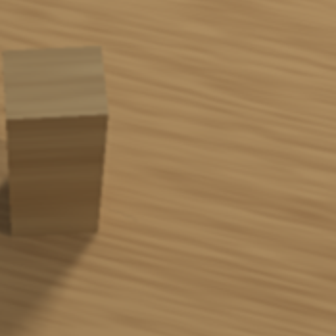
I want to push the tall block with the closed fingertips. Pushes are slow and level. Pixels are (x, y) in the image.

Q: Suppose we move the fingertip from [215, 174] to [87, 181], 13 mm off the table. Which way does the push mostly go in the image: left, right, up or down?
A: left

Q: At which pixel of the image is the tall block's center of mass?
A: [53, 148]

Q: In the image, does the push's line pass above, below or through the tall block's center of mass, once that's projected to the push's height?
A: Through it

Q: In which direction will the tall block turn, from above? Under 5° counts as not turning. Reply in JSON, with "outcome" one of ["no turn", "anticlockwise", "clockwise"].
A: {"outcome": "no turn"}
